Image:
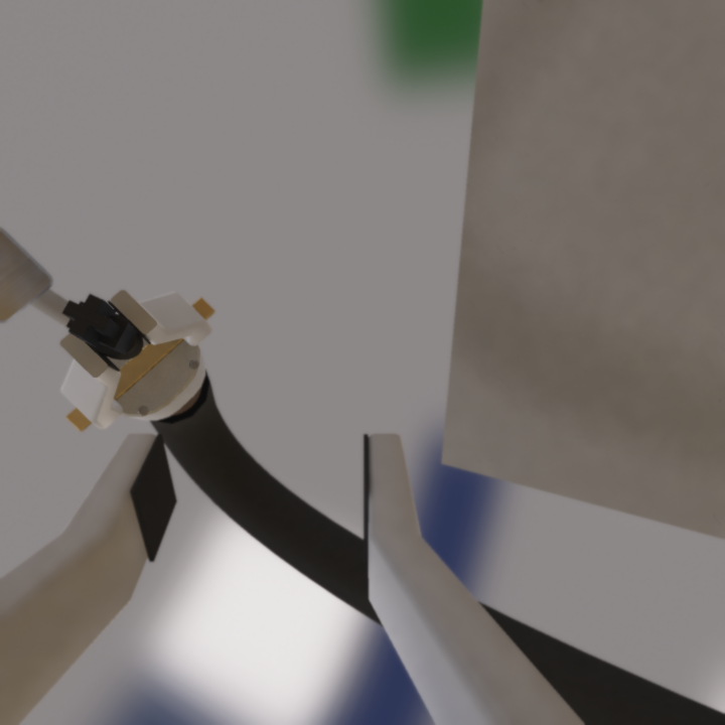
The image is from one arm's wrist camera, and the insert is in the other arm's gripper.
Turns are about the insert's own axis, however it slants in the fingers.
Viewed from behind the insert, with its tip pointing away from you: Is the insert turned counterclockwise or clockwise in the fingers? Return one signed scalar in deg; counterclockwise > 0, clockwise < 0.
-20.3
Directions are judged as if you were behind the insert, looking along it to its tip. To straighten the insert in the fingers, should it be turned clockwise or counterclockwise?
Counterclockwise
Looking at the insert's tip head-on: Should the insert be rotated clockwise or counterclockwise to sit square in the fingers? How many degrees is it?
20.3° clockwise
